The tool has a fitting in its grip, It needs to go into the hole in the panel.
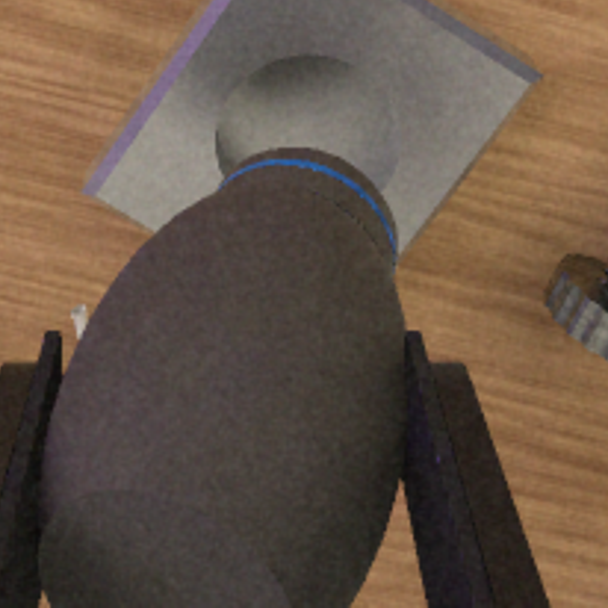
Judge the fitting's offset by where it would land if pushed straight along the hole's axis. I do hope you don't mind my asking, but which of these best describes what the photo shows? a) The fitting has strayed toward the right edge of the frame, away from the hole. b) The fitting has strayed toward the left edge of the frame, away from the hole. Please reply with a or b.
b
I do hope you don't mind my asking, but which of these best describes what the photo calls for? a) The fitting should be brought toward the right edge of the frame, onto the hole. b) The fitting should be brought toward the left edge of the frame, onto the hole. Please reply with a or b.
a
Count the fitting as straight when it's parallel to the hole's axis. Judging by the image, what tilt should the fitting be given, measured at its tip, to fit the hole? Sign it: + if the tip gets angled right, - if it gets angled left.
-15.5°
